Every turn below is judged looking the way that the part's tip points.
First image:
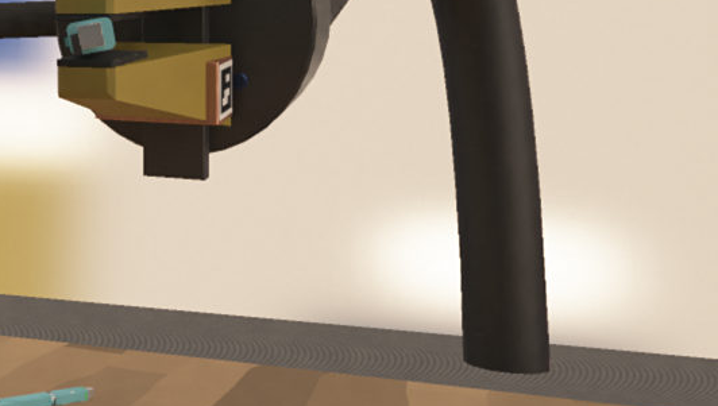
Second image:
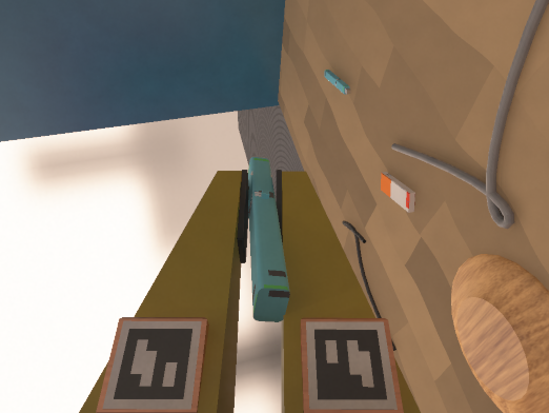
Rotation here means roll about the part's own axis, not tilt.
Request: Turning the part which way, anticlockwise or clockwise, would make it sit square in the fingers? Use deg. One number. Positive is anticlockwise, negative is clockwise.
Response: 9
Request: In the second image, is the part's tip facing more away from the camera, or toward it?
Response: Away
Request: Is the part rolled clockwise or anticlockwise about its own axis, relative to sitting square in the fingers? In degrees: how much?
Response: Clockwise, 9°
